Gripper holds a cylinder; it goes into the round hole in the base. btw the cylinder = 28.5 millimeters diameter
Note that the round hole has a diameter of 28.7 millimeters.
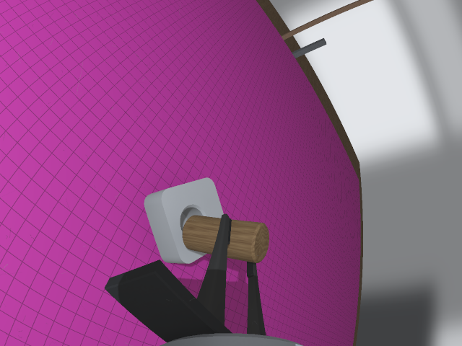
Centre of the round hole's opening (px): [194, 223]
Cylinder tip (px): [192, 232]
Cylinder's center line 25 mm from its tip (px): [218, 236]
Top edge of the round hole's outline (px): [192, 206]
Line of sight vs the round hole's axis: 43°
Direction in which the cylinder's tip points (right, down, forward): [-0.86, -0.01, 0.51]
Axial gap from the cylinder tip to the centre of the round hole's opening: 0.77 cm
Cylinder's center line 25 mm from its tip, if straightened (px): [215, 229]
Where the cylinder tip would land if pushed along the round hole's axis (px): [186, 232]
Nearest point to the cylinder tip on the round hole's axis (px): [201, 222]
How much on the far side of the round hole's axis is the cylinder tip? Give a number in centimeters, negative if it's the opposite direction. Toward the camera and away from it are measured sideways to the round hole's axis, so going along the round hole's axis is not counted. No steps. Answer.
-1.09
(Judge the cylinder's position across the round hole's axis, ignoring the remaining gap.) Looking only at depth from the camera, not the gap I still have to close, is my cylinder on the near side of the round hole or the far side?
It's on the near side.
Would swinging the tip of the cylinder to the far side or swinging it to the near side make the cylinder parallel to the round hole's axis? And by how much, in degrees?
9° to the far side
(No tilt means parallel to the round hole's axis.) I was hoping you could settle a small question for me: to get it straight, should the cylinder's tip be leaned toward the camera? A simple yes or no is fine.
No
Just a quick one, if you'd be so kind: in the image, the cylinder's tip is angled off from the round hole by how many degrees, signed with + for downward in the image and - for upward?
-13°
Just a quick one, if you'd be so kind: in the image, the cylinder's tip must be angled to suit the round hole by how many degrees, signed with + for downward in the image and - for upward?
+13°
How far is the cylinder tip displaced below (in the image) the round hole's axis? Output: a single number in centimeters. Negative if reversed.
0.72
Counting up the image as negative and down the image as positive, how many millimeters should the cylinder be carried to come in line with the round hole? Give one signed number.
-7.2 mm
